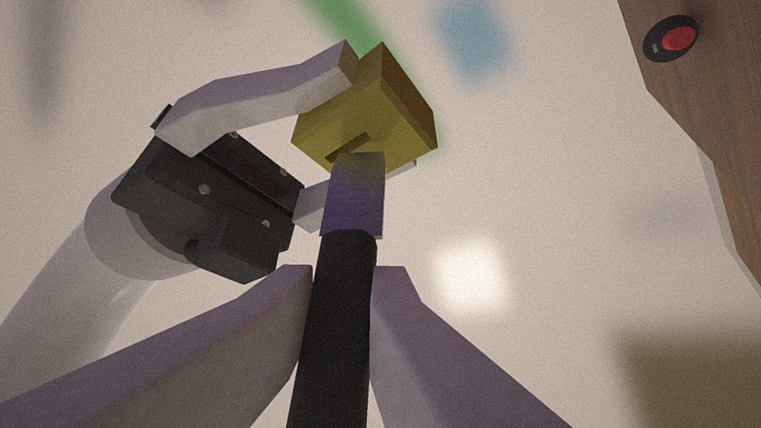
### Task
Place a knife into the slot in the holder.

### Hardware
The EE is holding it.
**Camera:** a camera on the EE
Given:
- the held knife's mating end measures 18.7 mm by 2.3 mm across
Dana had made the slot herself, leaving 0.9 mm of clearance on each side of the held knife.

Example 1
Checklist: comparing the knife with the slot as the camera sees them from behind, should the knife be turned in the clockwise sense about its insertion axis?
No
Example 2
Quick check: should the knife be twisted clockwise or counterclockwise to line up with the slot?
counterclockwise
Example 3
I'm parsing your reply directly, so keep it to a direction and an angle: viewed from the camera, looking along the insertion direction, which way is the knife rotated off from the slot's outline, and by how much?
clockwise 31°
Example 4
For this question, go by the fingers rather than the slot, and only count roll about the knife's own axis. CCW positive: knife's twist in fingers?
+6°
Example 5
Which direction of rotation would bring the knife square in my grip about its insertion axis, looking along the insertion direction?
Clockwise
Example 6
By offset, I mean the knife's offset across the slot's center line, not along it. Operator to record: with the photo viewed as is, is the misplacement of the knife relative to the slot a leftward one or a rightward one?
Rightward
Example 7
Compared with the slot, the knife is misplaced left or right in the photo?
Right
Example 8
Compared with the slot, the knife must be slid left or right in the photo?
Left
